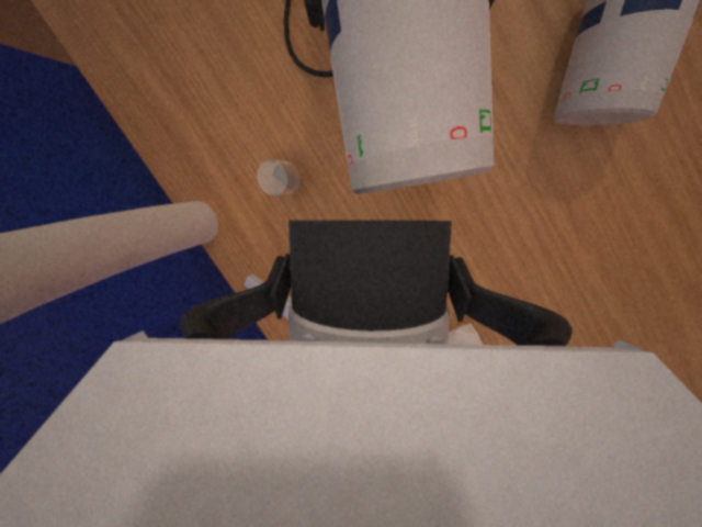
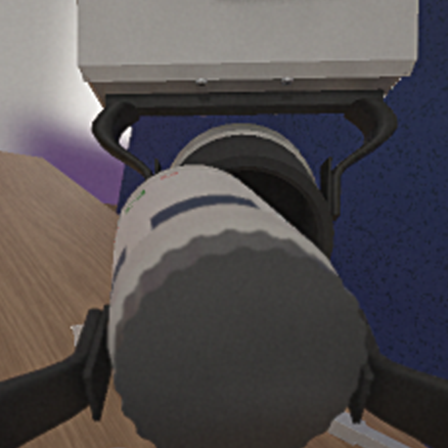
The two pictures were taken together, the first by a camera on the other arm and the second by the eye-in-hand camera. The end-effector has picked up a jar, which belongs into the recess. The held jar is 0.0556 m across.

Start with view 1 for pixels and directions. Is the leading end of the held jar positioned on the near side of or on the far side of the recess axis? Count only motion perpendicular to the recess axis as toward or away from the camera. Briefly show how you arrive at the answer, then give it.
View 1: leading end at [418, 183], recess at [368, 220]
View 2: leading end at [191, 242], recess at [243, 246]
Let g be the gap along the axis, d the offset away from view 1's camera, and s the offset to the right in view 1
s ≈ 21.1 mm
In view 1 it looks 15.0 mm out along the axis: 1.0 g + 0.01 d = 15.0
In view 2 it looks -4.4 mm out along the axis: 0.4 g + 0.88 d - 0.24 s = -4.4
Solving: g = 15.1 mm, d = -6.1 mm
Final answer: near side

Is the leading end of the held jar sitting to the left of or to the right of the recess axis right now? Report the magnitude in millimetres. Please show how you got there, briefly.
Leading end at [418, 183], recess at [368, 220]
Gap along the axis ≈ 15.0 mm
Pushed straight in, it lands at [417, 220]
Its miss has a component of 48.5 px right
Scale that way ≈ 2.3 px/mm
Offset = 48.5 / 2.3 = 21.1 mm
Final answer: 21.1 mm right

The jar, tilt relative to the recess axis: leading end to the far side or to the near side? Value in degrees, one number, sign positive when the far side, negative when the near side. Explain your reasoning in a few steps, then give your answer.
If it were straight, the jar would be seen about 97° from end-on
It's seen about 90° from end-on
Its tail end leans 97 - 90 = 7° to the near side, so its leading end points to the far side
Final answer: 7

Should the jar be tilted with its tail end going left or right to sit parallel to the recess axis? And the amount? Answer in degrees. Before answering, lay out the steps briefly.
Leading end at [418, 183]
50 mm back along its center line: [404, 44]
If it were straight, that would be at [424, 49]
The difference has a component of 20.4 px left
At about 2.73 px/mm, that's 20.4 / 2.73 = 7.5 mm
Its tail end leans asin(7.5 / 50) = 9° that way, so its leading end points right
Final answer: 9 degrees right

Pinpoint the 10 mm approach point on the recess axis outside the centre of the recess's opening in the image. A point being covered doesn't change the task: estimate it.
[368, 197]

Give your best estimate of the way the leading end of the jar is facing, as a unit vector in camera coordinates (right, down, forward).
[0.16, 0.96, 0.25]

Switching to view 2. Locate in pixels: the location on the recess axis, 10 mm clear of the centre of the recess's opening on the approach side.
[245, 256]

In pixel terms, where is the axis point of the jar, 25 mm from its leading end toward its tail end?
[200, 265]

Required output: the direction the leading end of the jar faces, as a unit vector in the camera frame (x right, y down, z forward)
[-0.13, -0.43, 0.89]

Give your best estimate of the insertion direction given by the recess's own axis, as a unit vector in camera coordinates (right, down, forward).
[0.03, -0.52, 0.85]

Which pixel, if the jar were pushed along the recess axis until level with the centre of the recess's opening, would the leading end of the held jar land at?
[192, 227]

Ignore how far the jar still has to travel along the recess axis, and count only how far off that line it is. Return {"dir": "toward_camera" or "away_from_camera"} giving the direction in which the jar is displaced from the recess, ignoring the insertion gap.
{"dir": "toward_camera"}

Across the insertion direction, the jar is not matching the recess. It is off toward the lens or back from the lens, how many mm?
Toward the lens, 8.9 mm.
